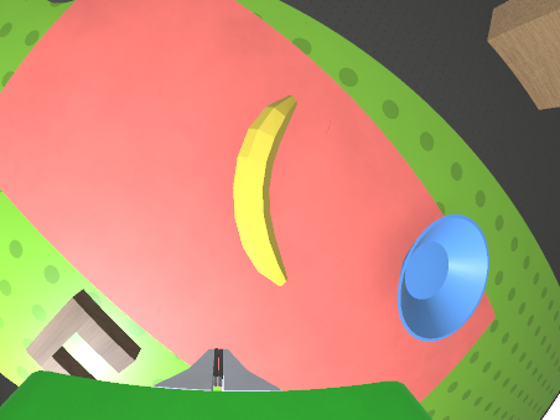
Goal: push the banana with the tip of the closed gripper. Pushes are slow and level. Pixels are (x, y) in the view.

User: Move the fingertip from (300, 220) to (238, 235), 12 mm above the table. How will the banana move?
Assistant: It slides, and turns clockwise by about 30° (seen from above).
